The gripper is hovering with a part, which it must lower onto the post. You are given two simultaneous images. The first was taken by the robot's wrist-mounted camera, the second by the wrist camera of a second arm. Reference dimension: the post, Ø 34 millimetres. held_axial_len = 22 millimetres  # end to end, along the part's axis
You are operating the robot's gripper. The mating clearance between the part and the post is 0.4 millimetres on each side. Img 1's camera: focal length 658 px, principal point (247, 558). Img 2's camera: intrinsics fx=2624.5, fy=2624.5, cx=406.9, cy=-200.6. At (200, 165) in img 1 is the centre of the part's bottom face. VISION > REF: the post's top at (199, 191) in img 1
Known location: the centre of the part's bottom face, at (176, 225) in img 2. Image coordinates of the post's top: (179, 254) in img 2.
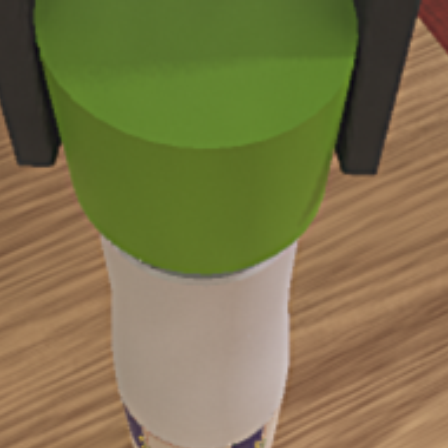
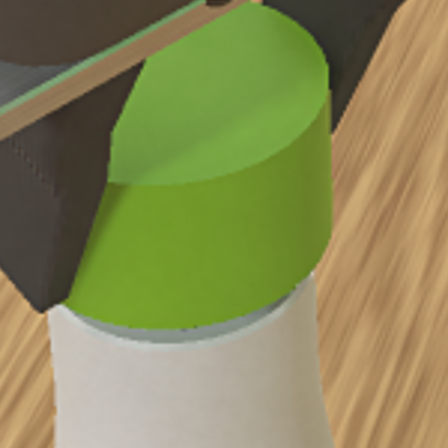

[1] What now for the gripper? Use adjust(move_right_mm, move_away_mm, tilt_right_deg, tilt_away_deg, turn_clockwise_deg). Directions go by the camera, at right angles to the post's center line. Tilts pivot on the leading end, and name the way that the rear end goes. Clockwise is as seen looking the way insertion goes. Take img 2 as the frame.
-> adjust(0.0, 0.2, 0, 0, 0)
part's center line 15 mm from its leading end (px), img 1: (199, 71)
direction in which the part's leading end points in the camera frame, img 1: [-0.06, 0.25, 0.97]
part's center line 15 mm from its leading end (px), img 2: (169, 128)
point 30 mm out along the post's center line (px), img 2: (165, 60)
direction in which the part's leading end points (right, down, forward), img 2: [0.01, 0.86, 0.50]
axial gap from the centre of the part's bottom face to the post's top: 5 mm
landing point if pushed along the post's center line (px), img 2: (178, 255)
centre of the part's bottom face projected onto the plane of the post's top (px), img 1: (200, 190)
